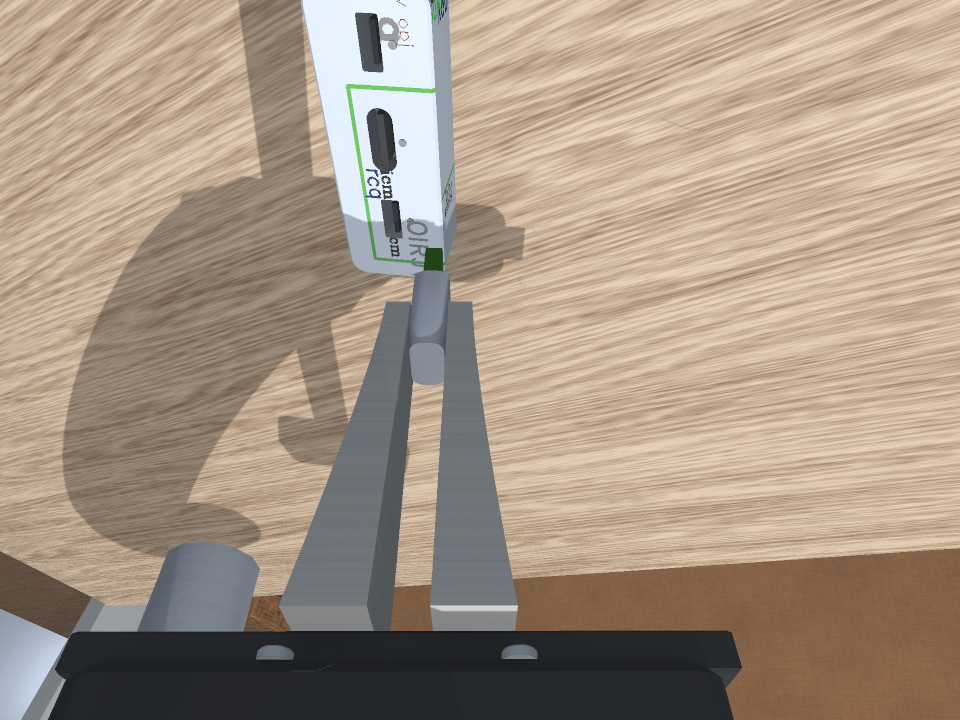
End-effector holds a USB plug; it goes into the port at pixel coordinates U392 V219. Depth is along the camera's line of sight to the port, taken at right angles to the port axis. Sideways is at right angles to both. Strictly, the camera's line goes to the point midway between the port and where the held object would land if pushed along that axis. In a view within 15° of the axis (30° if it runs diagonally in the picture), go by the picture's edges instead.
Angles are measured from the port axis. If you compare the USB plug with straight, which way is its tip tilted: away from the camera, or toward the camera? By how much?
Away from the camera, 6 degrees
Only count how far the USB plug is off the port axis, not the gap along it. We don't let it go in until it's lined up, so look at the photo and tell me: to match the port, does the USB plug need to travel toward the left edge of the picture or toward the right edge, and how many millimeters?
Toward the left edge, 15 mm
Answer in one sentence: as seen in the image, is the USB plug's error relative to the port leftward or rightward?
Its error is rightward.
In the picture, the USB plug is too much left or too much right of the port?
Too much right
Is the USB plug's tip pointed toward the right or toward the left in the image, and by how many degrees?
Toward the left, 7°
